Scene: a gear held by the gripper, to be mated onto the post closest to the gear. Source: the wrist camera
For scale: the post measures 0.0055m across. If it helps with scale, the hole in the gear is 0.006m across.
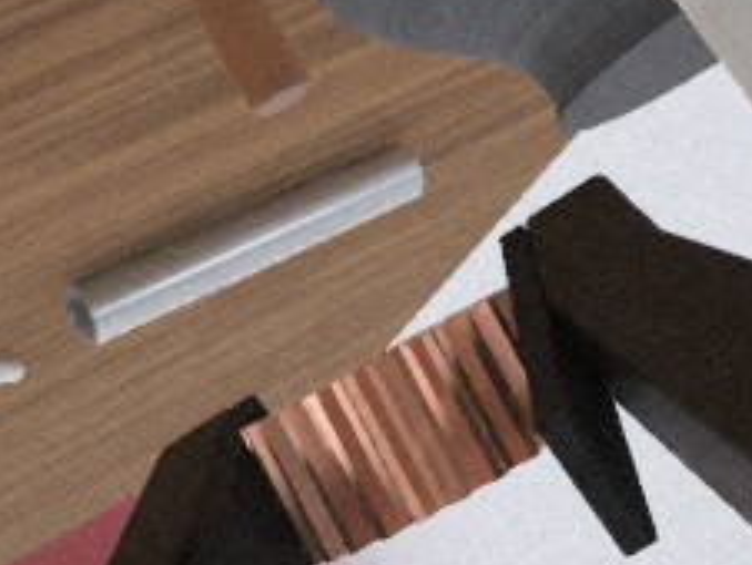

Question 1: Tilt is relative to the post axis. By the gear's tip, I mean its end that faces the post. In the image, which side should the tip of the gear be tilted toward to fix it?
Left
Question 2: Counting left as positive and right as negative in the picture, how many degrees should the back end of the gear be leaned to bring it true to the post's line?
-2°
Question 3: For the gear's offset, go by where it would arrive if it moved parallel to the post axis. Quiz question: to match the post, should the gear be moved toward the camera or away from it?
Toward it
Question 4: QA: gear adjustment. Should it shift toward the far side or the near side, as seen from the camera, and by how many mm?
Near side, 5.5 mm
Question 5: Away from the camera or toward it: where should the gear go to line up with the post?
Toward it
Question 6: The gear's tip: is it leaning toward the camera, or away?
toward
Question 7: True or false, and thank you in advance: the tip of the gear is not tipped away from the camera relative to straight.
True
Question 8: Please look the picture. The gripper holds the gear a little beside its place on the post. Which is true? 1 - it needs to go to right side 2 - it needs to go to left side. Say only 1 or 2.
1
